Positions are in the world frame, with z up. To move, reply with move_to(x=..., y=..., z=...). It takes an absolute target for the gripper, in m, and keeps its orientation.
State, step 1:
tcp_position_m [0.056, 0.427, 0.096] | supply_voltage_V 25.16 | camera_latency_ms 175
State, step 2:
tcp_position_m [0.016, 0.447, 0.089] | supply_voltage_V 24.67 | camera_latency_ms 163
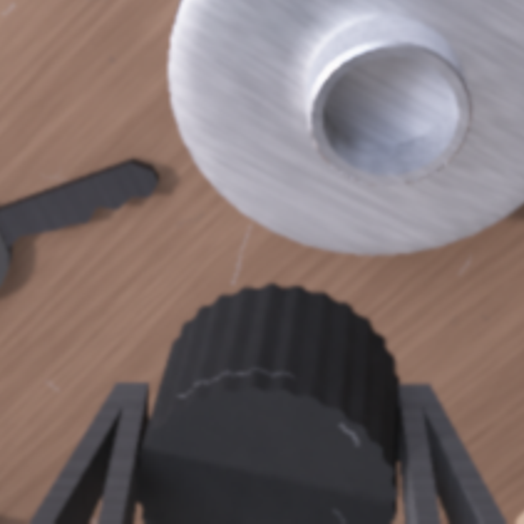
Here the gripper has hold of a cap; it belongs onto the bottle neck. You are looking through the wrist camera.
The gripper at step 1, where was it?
[0.056, 0.427, 0.096]
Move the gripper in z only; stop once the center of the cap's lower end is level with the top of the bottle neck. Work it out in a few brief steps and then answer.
Now at [0.016, 0.447, 0.089]
Move by [0.000, 0.000, -0.033]
x: 0.016 + 0.000 = 0.016
y: 0.447 + 0.000 = 0.447
z: 0.089 - 0.033 = 0.056
Final answer: move_to(x=0.016, y=0.447, z=0.056)
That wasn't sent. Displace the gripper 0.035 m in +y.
move_to(x=0.016, y=0.482, z=0.089)
